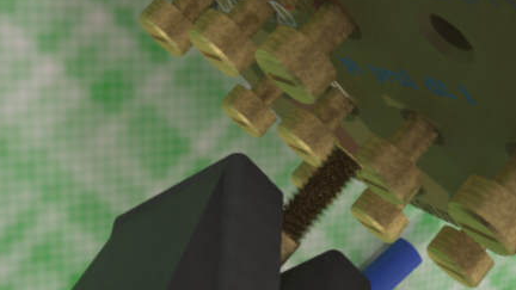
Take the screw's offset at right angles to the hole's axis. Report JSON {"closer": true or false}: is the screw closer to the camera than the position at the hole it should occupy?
{"closer": false}

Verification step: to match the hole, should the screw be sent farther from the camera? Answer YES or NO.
NO

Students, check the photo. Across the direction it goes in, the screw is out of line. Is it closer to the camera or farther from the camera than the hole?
Farther

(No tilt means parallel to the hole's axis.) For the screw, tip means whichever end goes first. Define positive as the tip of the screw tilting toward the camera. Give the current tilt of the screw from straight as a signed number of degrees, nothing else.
10

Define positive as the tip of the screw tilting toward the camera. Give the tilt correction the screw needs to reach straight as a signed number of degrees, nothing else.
-10

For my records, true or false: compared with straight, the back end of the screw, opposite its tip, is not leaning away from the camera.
False
